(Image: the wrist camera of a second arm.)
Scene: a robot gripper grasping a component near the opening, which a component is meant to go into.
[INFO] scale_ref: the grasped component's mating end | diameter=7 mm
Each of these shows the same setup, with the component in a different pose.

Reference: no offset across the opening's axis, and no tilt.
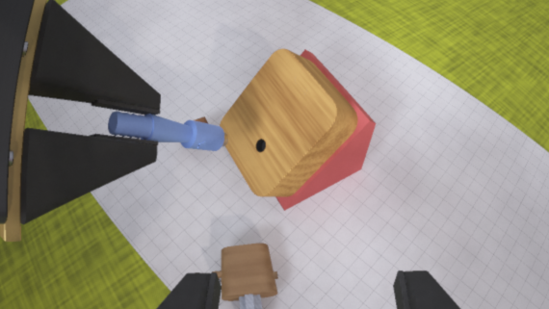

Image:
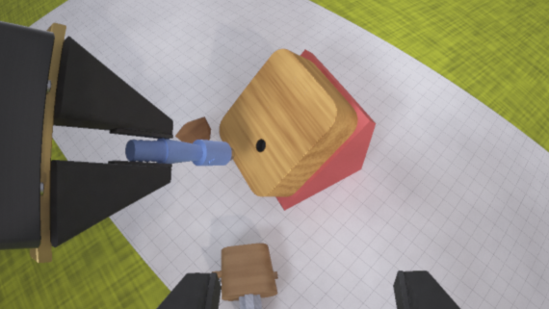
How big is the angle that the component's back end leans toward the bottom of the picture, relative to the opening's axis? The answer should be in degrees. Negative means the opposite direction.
+3.3
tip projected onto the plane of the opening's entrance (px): (249, 156)

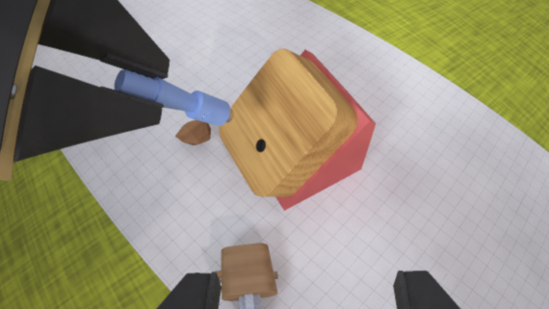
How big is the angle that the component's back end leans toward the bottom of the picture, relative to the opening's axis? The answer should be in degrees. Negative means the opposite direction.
-4.4
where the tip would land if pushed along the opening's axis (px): (267, 124)

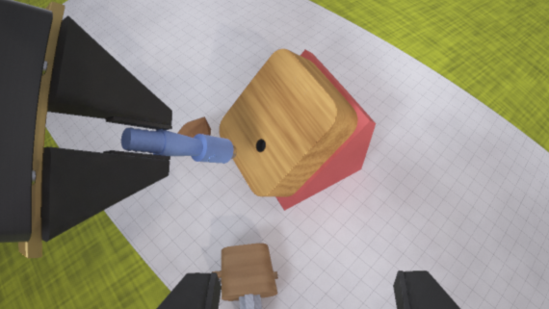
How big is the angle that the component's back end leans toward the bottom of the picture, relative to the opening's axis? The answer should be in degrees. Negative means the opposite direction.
0.0
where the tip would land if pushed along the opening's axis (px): (259, 155)
